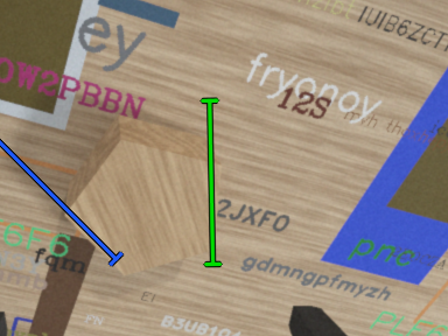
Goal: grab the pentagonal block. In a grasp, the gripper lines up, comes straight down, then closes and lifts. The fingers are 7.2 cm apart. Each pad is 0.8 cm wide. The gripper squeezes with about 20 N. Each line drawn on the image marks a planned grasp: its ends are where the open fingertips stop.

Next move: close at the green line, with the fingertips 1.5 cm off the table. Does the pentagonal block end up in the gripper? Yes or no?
Yes
